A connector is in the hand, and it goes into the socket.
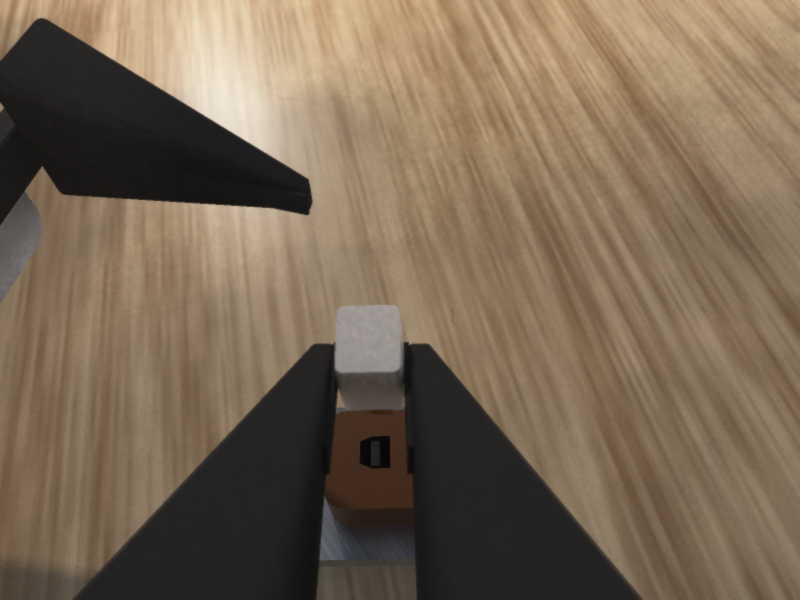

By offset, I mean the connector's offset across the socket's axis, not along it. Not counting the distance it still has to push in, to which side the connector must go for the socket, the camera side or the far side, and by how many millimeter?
To the camera side, 2.9 mm.
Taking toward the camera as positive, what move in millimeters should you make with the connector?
2.9 mm
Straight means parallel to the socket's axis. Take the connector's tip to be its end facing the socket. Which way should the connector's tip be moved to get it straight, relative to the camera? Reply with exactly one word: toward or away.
toward
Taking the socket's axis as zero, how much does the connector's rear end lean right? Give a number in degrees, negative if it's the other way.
-0.8
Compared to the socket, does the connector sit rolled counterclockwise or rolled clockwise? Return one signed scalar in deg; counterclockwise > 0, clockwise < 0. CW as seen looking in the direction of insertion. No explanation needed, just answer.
0.0
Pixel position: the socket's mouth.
(375, 452)
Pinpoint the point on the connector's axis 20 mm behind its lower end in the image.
(371, 363)
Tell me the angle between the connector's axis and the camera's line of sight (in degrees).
19.2
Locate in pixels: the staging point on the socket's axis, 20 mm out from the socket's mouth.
(370, 420)
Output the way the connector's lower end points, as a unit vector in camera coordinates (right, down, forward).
[0.02, 0.47, 0.88]
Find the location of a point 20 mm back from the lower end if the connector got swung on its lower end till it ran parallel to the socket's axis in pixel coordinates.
(371, 353)
